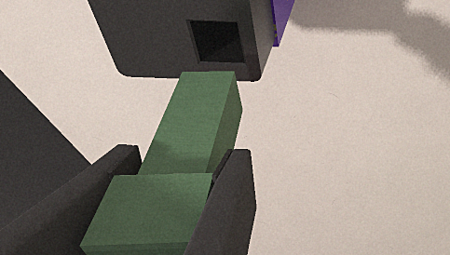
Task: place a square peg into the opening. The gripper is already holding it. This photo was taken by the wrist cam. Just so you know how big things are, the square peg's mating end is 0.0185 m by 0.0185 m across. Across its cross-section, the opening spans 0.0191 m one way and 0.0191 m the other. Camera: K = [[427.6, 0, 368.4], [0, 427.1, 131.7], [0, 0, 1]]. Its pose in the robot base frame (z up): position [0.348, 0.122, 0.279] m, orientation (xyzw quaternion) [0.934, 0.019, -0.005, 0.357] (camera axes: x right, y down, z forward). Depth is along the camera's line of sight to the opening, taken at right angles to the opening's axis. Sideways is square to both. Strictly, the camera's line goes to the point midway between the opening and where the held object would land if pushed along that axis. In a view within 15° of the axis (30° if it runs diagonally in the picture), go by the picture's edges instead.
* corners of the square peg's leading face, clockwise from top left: (182, 71), (234, 70), (243, 109), (195, 110)
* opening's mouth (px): (217, 43)
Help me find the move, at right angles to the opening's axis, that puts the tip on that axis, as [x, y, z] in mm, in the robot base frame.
[-4.8, 5.5, 0.0]
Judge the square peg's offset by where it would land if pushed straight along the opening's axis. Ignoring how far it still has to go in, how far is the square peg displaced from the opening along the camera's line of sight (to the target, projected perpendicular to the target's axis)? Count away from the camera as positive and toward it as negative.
+2.0 mm
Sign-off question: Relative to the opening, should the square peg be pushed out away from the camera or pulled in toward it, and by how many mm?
In toward the camera, 2.0 mm
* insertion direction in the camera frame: [0.02, -0.67, 0.75]
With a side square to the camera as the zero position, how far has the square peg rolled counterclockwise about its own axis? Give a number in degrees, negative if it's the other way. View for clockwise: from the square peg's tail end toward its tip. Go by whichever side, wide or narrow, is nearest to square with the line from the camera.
25
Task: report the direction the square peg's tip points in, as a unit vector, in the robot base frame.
[-0.09, 0.03, -1.00]
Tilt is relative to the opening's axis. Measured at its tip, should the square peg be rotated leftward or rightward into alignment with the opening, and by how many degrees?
Rightward, 5°
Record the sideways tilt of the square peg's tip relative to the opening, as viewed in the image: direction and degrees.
Left, 5°
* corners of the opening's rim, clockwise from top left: (188, 21), (236, 23), (244, 64), (199, 62)
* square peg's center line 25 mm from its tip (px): (199, 136)
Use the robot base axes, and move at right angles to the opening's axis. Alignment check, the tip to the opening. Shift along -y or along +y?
+y
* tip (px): (214, 90)
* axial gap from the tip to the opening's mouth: 25.1 mm
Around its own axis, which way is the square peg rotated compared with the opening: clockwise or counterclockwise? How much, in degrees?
0°
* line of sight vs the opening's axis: 36°
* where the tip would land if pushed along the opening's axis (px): (231, 55)
